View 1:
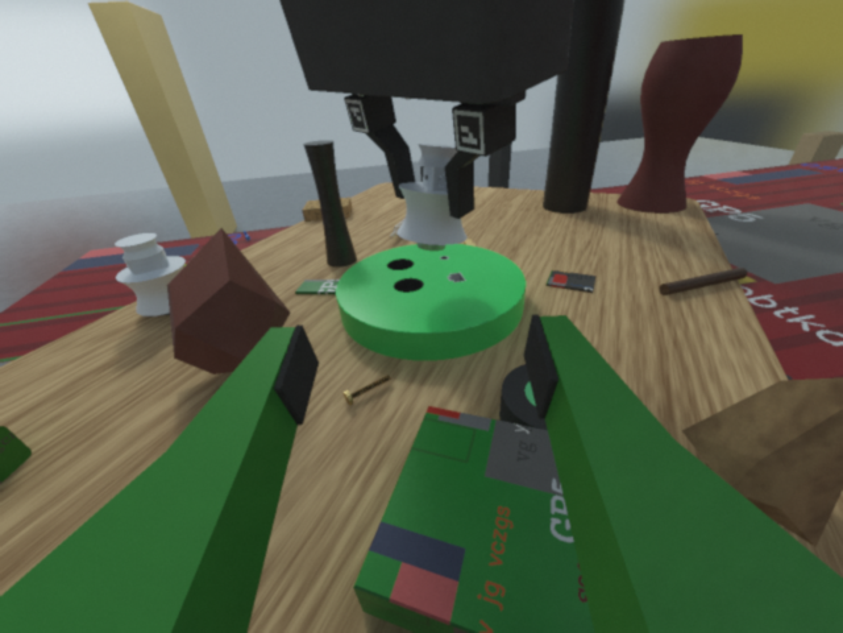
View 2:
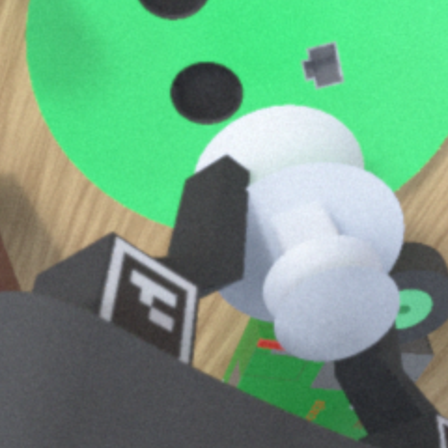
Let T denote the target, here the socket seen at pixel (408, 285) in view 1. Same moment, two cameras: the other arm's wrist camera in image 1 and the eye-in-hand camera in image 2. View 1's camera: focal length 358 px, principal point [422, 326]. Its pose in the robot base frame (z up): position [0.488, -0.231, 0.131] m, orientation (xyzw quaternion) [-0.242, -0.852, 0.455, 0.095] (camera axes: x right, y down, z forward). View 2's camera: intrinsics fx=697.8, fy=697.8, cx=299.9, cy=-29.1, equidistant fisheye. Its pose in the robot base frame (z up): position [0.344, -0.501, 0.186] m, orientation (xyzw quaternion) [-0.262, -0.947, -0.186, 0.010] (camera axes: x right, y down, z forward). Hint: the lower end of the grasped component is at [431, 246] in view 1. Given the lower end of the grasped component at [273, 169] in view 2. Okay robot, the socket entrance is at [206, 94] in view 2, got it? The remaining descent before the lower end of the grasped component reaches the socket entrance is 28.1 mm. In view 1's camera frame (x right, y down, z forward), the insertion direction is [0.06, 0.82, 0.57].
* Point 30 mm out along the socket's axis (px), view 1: [404, 241]

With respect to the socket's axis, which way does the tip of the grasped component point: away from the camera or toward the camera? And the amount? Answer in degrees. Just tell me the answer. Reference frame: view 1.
Toward, 5°

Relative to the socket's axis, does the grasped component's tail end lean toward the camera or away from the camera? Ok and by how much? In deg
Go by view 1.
Away, 5°

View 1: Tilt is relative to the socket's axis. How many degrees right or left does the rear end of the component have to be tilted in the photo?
8° left.
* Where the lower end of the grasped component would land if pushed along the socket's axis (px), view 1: [433, 288]
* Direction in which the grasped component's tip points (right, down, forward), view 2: [-0.24, -0.25, 0.94]
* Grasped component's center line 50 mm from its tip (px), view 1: [438, 154]
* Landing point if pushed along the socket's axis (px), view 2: [265, 109]
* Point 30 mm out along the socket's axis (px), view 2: [206, 157]

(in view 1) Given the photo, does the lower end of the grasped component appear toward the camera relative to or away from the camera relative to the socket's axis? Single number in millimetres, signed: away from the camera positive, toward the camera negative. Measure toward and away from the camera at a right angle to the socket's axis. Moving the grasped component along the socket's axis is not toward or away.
-6.5

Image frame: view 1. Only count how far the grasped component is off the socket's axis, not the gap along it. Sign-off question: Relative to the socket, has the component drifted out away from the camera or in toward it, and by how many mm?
In toward the camera, 6.5 mm
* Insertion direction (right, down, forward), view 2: [-0.12, -0.35, 0.93]

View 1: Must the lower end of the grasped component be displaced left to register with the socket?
Yes

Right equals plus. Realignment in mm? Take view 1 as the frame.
-15.7 mm

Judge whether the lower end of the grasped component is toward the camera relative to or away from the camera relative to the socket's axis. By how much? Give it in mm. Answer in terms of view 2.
Away, 6.2 mm

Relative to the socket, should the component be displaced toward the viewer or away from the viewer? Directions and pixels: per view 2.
Toward the viewer
